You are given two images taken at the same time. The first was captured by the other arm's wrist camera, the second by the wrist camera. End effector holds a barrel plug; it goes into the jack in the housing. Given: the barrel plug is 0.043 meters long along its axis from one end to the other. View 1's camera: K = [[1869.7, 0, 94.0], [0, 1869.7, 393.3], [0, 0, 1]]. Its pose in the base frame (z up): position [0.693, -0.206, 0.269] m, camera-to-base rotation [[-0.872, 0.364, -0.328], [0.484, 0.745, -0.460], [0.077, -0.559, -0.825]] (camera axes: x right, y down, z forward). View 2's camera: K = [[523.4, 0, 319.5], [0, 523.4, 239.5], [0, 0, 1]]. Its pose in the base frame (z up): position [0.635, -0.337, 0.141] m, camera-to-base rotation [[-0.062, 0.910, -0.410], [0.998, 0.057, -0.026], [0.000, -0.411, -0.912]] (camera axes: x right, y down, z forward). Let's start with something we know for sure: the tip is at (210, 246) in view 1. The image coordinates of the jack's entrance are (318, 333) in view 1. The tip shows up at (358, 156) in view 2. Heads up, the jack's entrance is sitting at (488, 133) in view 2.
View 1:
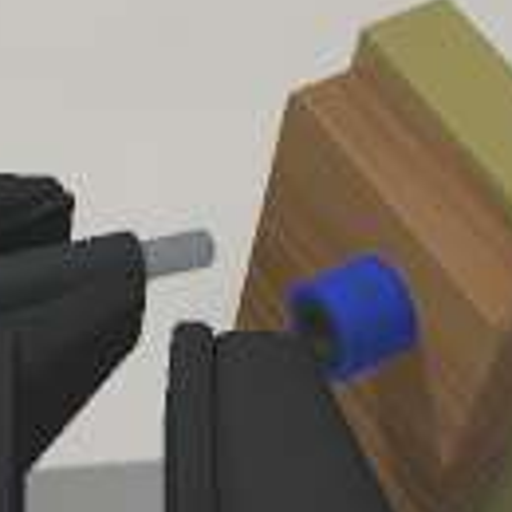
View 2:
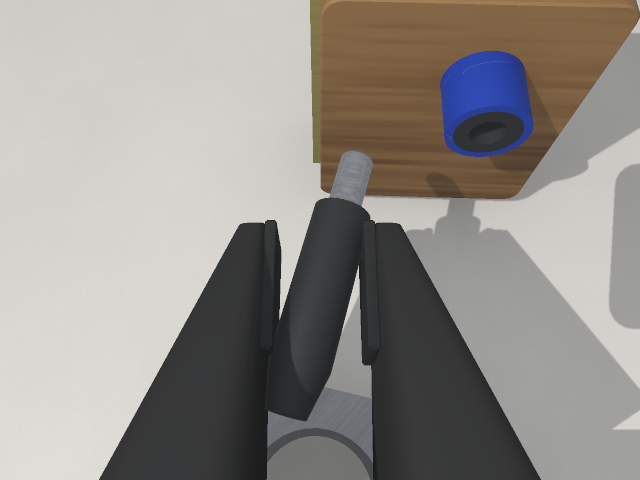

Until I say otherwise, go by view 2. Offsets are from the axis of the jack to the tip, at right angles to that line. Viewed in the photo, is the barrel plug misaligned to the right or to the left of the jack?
Left

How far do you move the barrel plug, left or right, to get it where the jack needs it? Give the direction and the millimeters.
21.6 mm right

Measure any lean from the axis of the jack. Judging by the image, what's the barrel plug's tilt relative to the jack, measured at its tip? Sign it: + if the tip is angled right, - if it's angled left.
13°

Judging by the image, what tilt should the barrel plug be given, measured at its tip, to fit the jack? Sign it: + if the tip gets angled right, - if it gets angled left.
-13°

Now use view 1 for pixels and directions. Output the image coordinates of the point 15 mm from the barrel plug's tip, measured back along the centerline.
(108, 268)

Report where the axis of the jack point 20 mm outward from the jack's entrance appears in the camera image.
(193, 391)

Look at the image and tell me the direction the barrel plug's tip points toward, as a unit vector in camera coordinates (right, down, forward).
[0.95, -0.21, 0.22]

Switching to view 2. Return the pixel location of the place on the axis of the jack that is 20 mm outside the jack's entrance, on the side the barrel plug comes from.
(501, 243)

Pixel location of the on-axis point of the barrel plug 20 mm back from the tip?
(328, 262)

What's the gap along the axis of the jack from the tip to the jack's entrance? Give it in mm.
3.2 mm

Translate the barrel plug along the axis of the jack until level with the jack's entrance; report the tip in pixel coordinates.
(358, 141)

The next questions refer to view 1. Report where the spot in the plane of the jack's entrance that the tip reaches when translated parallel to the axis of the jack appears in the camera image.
(229, 238)

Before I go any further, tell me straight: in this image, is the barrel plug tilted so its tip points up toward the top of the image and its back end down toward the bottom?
No

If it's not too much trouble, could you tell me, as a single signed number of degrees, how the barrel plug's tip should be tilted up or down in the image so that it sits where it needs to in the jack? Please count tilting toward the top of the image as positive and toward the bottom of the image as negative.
+11°
